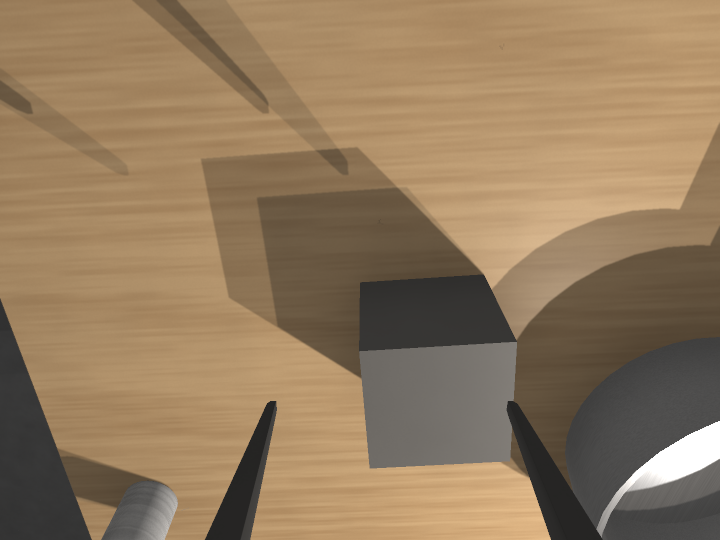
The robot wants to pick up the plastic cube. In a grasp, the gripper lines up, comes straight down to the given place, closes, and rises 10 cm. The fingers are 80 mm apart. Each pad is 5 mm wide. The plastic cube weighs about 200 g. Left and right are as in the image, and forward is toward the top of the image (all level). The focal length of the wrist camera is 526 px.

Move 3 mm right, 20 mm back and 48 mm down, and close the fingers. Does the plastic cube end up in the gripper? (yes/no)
no

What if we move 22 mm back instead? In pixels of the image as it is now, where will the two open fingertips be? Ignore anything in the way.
(279, 454) and (498, 454)

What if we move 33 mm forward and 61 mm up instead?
(223, 466) and (596, 467)

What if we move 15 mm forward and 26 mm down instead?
(284, 330) and (494, 330)

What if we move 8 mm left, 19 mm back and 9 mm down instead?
(263, 430) and (475, 430)

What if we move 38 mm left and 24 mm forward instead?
(156, 346) and (399, 347)

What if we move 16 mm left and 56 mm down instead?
(259, 322) and (439, 322)

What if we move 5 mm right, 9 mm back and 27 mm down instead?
(301, 378) and (501, 378)

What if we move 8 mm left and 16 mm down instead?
(261, 376) and (474, 377)
